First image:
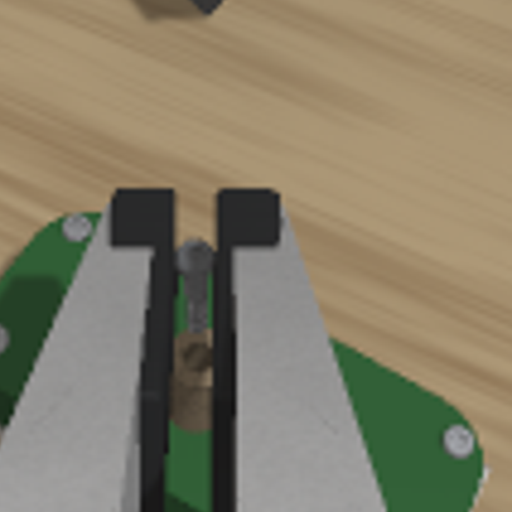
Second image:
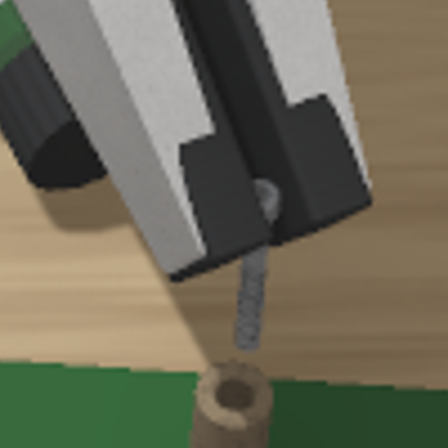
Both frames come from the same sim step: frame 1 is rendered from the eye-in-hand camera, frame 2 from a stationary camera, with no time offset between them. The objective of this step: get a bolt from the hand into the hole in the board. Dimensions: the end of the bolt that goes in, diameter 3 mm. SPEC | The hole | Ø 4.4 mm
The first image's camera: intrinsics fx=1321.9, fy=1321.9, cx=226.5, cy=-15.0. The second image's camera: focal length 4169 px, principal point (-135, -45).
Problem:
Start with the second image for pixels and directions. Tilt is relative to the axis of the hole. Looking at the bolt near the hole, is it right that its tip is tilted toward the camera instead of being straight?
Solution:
Yes
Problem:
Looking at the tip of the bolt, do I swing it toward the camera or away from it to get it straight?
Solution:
Away
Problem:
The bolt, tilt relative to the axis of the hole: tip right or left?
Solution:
Right
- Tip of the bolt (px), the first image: (197, 323)
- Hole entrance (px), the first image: (200, 355)
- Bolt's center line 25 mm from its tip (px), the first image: (195, 256)
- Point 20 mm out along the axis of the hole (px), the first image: (207, 288)
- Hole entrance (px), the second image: (235, 392)
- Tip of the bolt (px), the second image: (247, 343)
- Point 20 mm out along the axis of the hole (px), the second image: (247, 298)
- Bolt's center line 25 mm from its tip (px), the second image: (259, 194)
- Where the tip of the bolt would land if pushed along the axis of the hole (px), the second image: (241, 389)
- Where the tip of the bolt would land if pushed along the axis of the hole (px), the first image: (194, 355)
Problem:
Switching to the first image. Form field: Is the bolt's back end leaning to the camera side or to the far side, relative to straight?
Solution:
The back end leans 8° to the camera side.
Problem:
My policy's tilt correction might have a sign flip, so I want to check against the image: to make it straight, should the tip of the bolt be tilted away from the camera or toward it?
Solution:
The tip should be tilted toward the camera.
